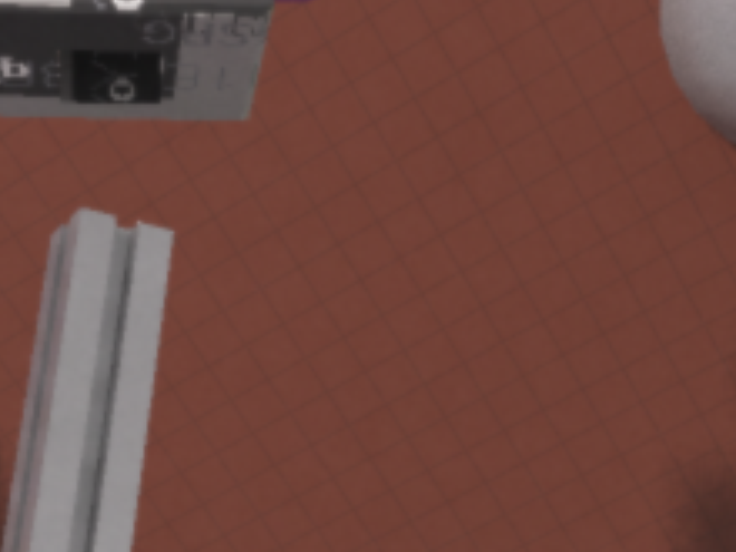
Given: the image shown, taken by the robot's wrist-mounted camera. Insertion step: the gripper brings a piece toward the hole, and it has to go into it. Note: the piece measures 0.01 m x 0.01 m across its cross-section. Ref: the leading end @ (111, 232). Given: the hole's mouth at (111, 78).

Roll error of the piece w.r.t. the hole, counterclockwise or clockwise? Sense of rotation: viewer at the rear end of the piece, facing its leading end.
Clockwise
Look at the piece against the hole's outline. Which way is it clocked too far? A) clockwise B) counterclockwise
A
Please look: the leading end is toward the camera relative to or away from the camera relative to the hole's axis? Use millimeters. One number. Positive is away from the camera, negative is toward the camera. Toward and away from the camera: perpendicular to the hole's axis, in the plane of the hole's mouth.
+11.9
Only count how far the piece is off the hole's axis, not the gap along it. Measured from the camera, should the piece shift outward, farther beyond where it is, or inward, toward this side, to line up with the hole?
Inward
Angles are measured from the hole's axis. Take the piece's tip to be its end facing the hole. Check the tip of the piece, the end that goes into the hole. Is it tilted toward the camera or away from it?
Toward the camera
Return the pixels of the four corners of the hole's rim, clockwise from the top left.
(58, 50), (165, 52), (160, 104), (59, 102)
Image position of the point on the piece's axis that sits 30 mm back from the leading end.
(69, 516)
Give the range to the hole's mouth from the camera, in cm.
14.7 cm
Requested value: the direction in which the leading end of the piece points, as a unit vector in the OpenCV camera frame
[0.13, -0.96, 0.26]
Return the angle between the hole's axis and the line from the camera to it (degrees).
60 degrees
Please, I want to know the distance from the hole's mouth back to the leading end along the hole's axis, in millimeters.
11.5 mm
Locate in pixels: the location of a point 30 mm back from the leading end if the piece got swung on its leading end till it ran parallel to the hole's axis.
(108, 515)
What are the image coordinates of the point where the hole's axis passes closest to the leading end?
(109, 183)
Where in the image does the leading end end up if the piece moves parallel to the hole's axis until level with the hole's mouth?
(112, 133)
